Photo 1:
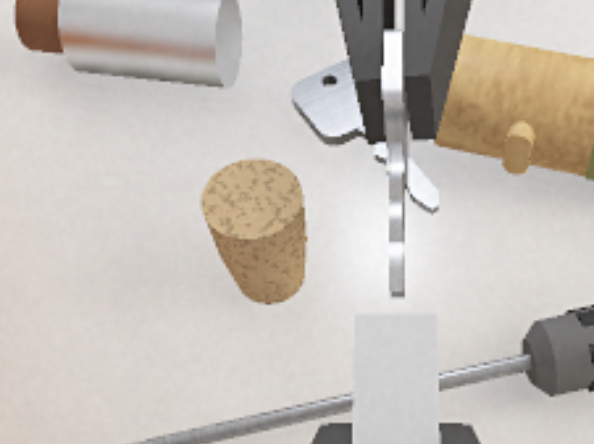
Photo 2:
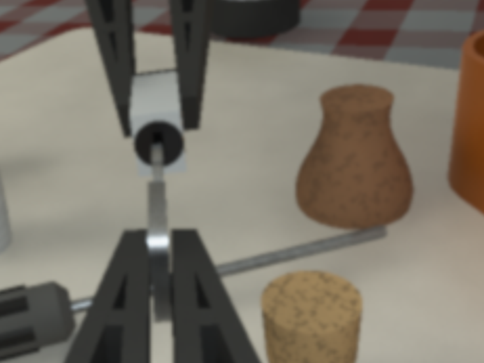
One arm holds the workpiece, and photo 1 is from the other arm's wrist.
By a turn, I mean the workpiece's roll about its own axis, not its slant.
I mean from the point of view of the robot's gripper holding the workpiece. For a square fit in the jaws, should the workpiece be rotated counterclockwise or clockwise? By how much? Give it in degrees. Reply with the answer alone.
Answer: 3 degrees clockwise
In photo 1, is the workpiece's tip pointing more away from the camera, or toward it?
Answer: Toward
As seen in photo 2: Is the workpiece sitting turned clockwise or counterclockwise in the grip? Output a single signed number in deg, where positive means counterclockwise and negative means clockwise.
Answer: 3
